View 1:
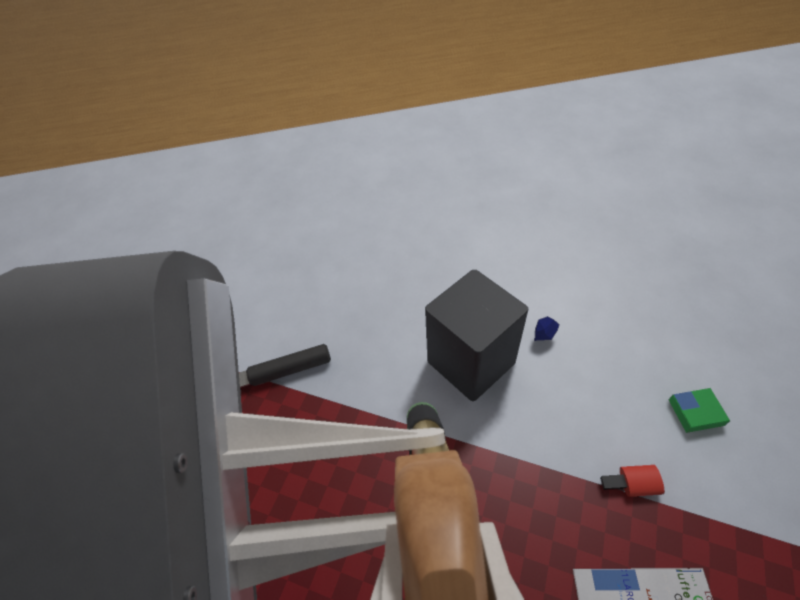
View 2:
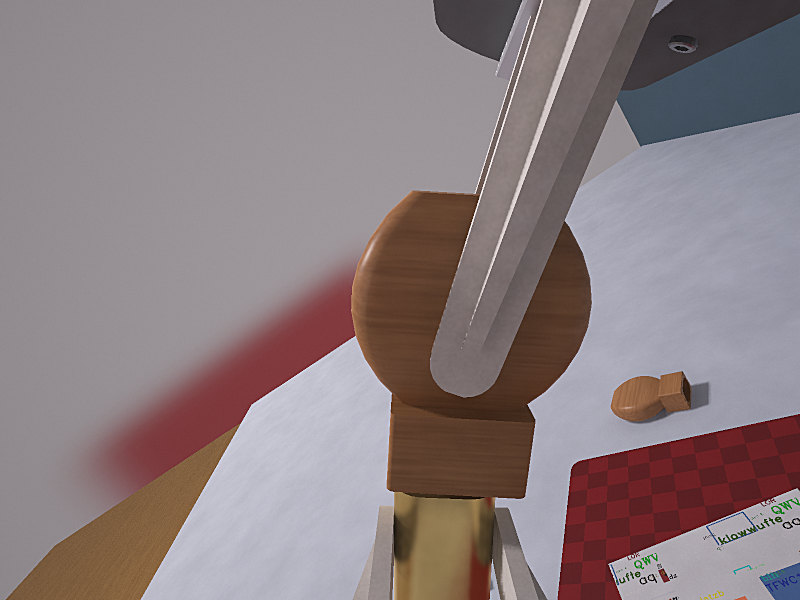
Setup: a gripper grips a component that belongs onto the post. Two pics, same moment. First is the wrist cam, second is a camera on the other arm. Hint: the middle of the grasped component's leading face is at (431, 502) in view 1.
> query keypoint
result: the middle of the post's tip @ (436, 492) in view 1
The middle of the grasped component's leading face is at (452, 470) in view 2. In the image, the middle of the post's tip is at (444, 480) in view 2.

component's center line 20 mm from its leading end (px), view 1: (437, 537)
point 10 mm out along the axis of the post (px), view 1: (439, 504)
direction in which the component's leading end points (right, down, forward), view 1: [0.00, 0.01, 1.00]
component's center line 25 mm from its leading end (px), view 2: (462, 356)
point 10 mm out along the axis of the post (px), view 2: (445, 438)
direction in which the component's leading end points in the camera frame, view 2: [-0.06, 0.97, 0.25]
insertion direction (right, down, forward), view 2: [0.00, 0.97, 0.24]
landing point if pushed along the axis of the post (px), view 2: (451, 485)
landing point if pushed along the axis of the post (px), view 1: (431, 497)
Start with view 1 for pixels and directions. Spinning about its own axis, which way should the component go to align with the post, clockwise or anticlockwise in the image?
It should go clockwise.
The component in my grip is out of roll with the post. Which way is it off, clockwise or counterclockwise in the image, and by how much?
Counterclockwise, by 3°.
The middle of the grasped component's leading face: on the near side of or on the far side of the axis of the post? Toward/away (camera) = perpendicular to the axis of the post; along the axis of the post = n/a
far side
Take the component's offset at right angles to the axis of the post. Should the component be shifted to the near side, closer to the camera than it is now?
Yes
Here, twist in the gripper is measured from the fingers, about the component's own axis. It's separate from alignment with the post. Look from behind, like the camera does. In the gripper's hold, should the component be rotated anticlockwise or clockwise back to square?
It should be rotated clockwise by 5 degrees.
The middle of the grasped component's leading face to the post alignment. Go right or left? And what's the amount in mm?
1.8 mm right
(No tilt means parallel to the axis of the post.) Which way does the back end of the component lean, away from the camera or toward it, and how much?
Away from the camera, 3 degrees.
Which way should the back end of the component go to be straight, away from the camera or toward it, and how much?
Toward the camera, 3 degrees.
